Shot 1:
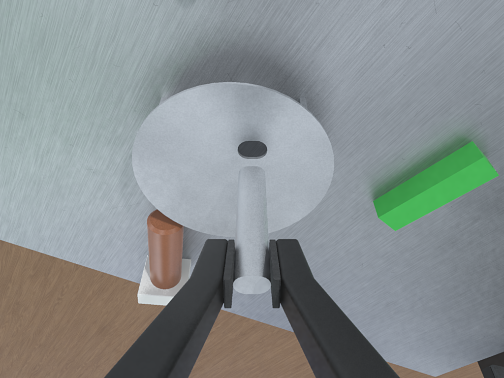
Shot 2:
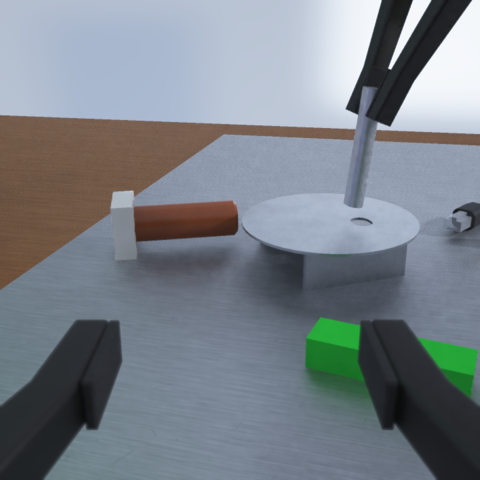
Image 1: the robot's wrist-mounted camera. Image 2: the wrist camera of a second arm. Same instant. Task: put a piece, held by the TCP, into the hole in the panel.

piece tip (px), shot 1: (251, 174)
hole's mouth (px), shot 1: (252, 150)
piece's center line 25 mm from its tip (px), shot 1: (251, 209)
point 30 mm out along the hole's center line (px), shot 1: (252, 195)
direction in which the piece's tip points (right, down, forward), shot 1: [0.00, -0.60, 0.80]
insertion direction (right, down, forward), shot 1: [0.00, -0.70, 0.72]
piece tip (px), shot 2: (352, 204)
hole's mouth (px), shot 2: (361, 221)
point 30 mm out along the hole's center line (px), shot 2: (364, 170)
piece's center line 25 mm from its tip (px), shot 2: (360, 160)
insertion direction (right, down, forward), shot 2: [0.02, 0.93, 0.37]
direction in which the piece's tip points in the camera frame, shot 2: [-0.10, 0.93, 0.34]
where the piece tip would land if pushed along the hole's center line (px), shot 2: (351, 222)
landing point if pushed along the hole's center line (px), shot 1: (252, 159)
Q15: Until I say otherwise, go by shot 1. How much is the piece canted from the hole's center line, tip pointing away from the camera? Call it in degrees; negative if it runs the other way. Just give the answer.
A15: 7
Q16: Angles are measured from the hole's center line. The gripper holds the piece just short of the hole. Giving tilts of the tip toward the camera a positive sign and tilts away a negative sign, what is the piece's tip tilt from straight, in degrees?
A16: -7°
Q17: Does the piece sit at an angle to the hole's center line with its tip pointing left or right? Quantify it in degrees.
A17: 0°
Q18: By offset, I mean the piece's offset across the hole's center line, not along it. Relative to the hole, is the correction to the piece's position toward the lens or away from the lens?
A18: Toward the lens
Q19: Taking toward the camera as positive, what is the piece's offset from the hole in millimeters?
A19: -6 mm
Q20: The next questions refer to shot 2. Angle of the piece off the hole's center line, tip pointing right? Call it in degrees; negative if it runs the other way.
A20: -6
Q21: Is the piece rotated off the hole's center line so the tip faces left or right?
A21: left
